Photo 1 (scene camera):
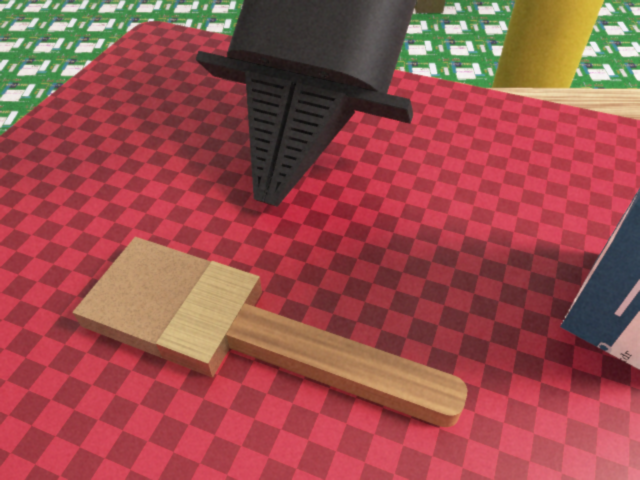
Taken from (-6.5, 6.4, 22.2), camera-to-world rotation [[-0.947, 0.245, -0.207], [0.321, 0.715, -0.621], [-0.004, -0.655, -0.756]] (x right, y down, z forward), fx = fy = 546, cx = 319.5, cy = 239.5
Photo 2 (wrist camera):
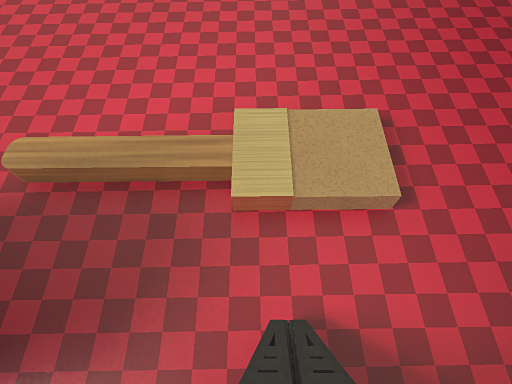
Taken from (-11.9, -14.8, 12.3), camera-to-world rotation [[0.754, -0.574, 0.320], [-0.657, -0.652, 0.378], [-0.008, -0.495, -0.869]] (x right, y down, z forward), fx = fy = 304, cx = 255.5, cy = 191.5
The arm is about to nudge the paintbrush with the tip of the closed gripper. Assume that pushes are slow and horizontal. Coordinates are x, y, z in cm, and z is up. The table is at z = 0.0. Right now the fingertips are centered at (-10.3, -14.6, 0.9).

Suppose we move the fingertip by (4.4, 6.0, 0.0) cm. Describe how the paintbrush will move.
It slides, and turns counterclockwise by about 10° (seen from above).

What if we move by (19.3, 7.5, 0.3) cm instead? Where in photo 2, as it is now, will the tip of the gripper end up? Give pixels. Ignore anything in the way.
(424, 10)

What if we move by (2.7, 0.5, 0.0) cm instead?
(330, 265)

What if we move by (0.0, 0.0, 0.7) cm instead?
(289, 323)

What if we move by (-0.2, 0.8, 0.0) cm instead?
(267, 313)
